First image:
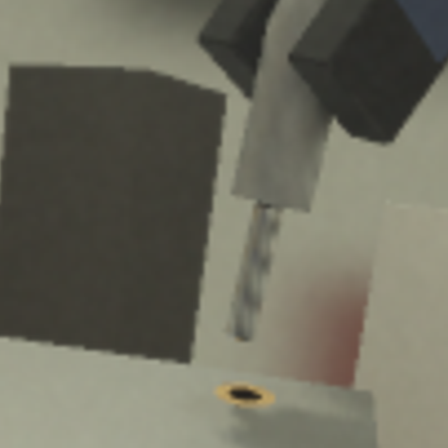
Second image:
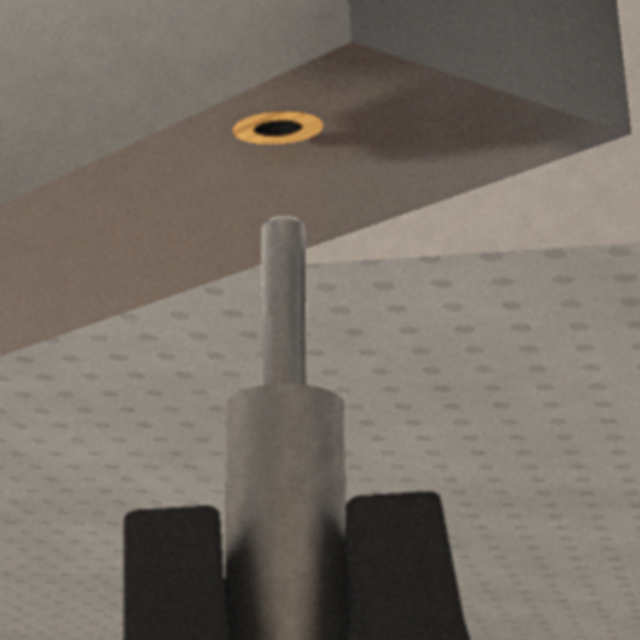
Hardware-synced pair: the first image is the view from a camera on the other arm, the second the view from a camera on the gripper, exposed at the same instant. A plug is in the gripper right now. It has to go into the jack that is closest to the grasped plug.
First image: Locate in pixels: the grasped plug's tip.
(238, 339)
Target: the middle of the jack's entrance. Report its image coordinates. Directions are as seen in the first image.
(244, 394)
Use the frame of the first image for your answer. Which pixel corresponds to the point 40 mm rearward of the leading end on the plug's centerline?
(312, 23)
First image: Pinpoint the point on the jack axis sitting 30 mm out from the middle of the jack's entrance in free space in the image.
(276, 173)
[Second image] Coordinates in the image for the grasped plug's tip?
(283, 222)
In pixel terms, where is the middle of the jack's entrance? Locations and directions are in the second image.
(278, 127)
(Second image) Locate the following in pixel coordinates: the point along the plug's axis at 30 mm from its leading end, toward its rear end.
(286, 535)
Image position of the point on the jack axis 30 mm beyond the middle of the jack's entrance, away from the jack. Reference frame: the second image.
(300, 449)
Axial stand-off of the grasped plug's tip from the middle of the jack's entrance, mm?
8.3 mm
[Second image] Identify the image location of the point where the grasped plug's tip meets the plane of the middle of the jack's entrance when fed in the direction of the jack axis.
(277, 137)
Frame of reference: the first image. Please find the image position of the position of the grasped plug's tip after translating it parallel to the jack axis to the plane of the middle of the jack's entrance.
(230, 397)
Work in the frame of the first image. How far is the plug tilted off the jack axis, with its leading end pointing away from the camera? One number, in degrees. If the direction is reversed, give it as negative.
-9
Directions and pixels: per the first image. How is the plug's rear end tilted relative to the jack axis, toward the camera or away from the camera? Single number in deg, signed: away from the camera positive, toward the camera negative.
9
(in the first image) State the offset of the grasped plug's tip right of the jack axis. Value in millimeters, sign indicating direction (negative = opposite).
-1.8
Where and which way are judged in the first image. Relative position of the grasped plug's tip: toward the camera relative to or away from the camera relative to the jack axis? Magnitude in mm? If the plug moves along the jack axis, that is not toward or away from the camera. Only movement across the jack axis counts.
toward, 1.6 mm
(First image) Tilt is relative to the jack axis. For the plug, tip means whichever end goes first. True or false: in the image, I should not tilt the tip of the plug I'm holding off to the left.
True
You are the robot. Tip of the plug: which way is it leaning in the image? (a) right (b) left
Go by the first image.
b
